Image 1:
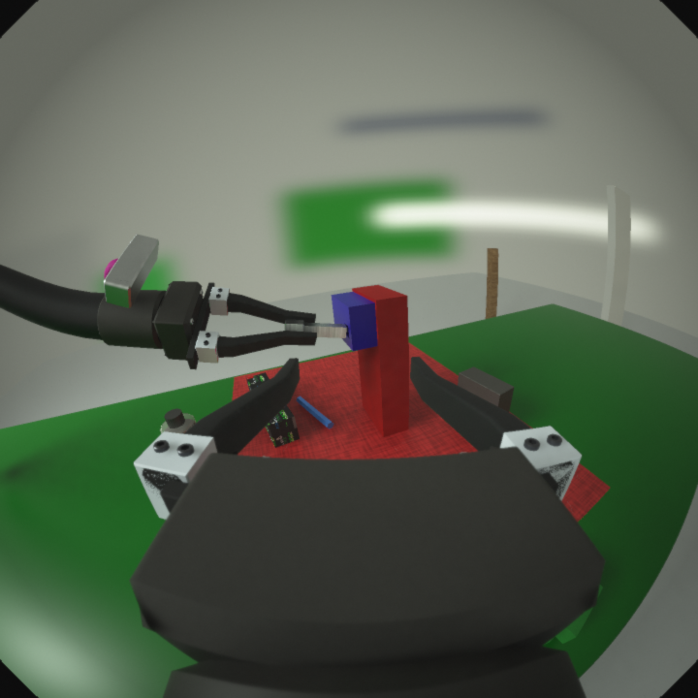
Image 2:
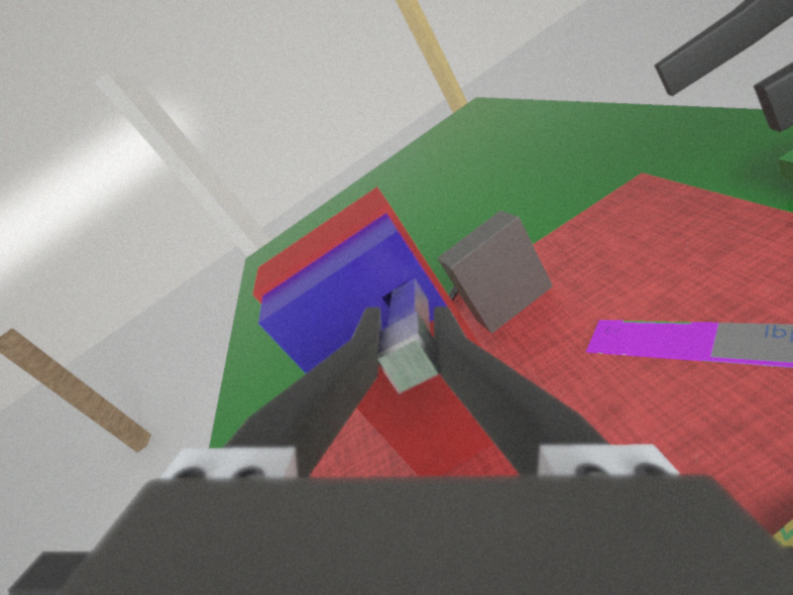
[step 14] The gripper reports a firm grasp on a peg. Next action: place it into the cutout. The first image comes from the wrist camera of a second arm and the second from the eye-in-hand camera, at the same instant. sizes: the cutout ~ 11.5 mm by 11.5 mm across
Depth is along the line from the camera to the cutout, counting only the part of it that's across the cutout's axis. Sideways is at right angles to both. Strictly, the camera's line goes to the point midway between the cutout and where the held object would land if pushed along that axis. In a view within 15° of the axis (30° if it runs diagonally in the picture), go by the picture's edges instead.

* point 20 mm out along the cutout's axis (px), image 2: (413, 325)
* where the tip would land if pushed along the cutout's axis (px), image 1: (347, 330)
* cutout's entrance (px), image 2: (401, 300)
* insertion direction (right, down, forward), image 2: [-0.19, -0.42, 0.89]
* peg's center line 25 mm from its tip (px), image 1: (317, 330)
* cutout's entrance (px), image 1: (346, 330)
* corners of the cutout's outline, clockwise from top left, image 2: (381, 298), (406, 282), (421, 303), (397, 318)

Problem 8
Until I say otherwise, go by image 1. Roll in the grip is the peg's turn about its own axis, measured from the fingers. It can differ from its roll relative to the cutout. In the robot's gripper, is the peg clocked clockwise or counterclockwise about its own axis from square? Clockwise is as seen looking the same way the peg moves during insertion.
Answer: counterclockwise

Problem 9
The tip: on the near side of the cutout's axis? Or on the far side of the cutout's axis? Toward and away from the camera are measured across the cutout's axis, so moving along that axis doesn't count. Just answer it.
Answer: near side
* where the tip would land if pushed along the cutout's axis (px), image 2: (408, 292)
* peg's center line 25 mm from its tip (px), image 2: (409, 322)
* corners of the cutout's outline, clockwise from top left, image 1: (344, 323), (348, 326), (349, 338), (345, 334)

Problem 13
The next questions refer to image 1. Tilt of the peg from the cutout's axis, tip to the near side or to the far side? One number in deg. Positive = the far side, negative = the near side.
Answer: -5

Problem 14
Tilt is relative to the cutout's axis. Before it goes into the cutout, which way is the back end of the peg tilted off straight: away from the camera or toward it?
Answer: The back end is tilted 5° away from the camera.
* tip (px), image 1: (345, 331)
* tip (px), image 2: (410, 295)
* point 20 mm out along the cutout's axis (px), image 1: (325, 334)

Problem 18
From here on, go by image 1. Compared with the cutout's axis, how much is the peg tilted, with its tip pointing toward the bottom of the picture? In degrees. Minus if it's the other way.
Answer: 13

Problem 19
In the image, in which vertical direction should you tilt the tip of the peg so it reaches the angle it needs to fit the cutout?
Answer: Up
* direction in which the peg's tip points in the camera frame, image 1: [0.99, 0.03, 0.17]
